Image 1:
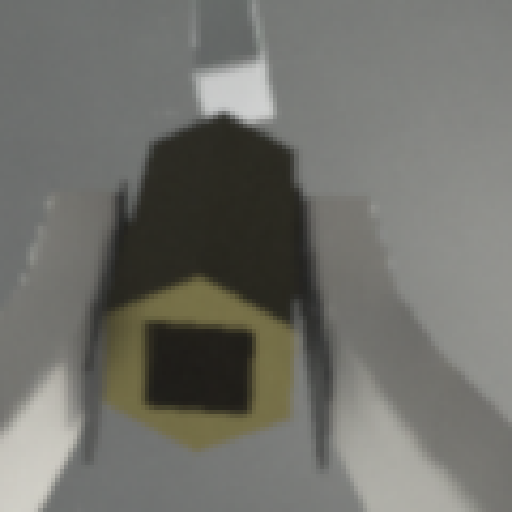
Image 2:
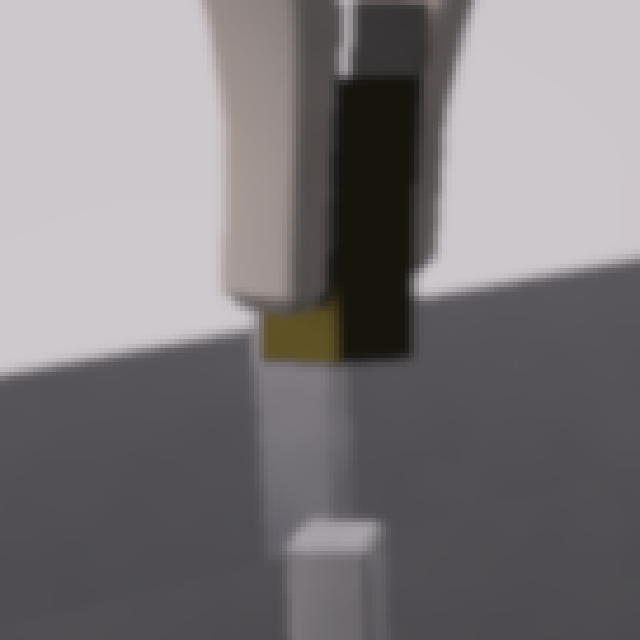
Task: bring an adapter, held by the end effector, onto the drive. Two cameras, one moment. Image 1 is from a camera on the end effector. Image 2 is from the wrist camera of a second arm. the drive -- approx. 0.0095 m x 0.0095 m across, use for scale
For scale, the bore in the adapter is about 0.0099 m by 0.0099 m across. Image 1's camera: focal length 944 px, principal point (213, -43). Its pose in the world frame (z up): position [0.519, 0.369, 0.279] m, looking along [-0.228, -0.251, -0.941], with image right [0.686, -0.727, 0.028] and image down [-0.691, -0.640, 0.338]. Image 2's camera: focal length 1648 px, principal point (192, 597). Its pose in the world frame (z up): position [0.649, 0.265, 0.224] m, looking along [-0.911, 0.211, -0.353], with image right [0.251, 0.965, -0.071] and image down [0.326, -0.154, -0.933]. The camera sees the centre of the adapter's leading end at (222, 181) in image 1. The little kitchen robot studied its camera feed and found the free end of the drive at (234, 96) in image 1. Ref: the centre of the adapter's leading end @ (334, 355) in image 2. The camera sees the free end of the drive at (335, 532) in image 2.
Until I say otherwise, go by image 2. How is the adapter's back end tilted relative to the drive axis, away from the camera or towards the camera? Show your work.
If it were straight, the adapter would be seen about 77° from end-on
It's seen about 83° from end-on
Its back end leans 83 - 77 = 6° away from the camera, so its leading end points towards the camera
=> away
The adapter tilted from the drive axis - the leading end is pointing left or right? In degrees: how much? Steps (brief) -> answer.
Leading end at (334, 355)
10 mm back along its center line: (335, 263)
If it were straight, that would be at (331, 265)
The difference has a component of 4.5 px right
At about 9.19 px/mm, that's 4.5 / 9.19 = 0.5 mm
Its back end leans asin(0.5 / 10) = 3° that way, so its leading end points left
=> left, 3°
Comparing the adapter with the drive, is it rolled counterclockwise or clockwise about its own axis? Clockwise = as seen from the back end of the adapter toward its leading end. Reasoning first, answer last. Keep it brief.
Across its leading end, its midline runs from (264, 350) to (408, 359)
Matched to the drive, that would run from (256, 353) to (416, 357)
So it's rolled about 15° clockwise
=> clockwise
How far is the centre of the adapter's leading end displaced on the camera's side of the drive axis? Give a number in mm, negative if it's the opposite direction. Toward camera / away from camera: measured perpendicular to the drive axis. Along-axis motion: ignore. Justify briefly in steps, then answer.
Image 2: leading end at (334, 355), drive at (335, 532)
Image 1: leading end at (222, 181), drive at (234, 96)
Let g be the gap along the axis, d the offset away from image 2's camera, and s the offset to the right in image 2
s ≈ 0.8 mm
In image 2 it looks 19.7 mm out along the axis: 0.95 g + 0.32 d = 19.7
In image 1 it looks -2.4 mm across the axis (right is positive): -0.92 d - 0.38 s = -2.4
Solving: g = 20.0 mm, d = 2.3 mm
=> -2.3
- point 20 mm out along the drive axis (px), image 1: (242, 178)
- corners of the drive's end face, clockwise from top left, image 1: (198, 77), (256, 64), (269, 115), (212, 128)
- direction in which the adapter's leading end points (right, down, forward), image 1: [0.08, -0.34, 0.94]
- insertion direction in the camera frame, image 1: [-0.03, -0.34, 0.94]
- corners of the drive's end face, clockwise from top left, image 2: (309, 520), (377, 522), (361, 545), (292, 542)
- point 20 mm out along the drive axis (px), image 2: (327, 360)
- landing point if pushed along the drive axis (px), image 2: (341, 526)
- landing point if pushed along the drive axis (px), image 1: (217, 99)
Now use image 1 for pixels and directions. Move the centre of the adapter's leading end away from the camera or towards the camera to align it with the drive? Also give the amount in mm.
towards, 0.2 mm
